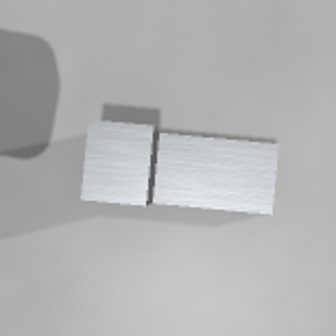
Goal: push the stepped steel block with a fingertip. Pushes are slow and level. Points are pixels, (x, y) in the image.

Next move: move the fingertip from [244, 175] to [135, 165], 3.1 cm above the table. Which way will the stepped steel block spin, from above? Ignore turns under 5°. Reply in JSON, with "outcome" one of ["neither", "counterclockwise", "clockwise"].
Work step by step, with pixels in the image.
In the image, it goes mostly left.
The center of mass is at [158, 168].
The push's line passes through the center of mass.
Pushing left, through the center of mass, slides it with almost no turn.
Answer: {"outcome": "neither"}
